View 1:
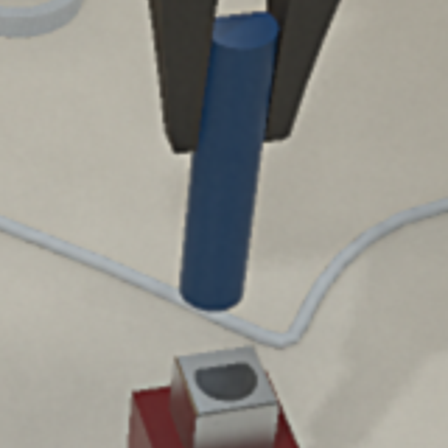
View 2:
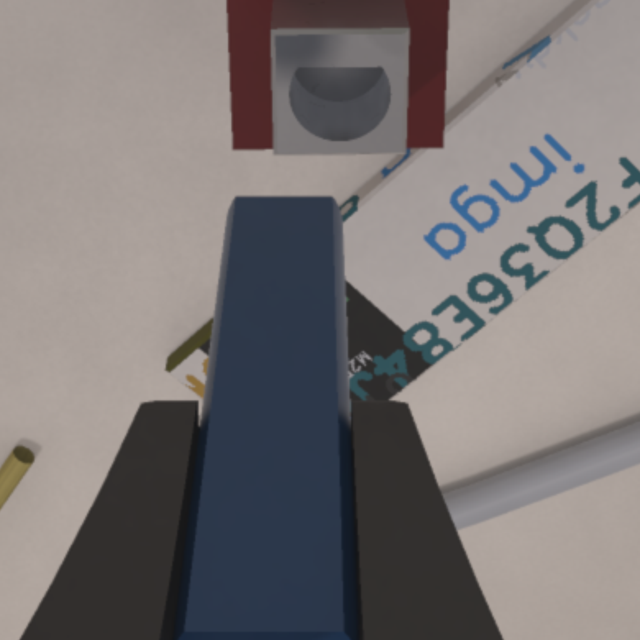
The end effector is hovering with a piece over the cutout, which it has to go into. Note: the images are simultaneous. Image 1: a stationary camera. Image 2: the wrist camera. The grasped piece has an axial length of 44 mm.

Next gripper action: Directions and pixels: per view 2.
Move the piece 0.46 cm to the right and 0.22 cm nearer to the camera. Then guide it straight in.

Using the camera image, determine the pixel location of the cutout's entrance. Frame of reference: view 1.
(226, 378)

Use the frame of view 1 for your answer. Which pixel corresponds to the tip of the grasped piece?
(211, 289)

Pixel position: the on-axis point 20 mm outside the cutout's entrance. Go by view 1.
(238, 278)

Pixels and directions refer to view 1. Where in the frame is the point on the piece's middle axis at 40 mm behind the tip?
(237, 53)

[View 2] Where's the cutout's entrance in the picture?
(339, 94)

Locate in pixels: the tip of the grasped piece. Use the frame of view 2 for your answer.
(284, 226)

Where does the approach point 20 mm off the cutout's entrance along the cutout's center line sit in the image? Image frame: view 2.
(344, 195)

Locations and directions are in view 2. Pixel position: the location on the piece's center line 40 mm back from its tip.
(267, 607)

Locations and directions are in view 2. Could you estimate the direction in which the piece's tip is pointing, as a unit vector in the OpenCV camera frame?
[0.00, -0.47, 0.88]

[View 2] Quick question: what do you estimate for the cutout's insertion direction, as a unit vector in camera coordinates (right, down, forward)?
[0.00, -0.47, 0.88]

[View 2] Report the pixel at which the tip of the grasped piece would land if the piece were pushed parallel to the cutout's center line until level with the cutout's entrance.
(289, 117)

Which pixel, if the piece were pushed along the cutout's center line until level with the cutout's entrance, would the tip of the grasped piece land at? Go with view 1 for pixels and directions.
(199, 393)
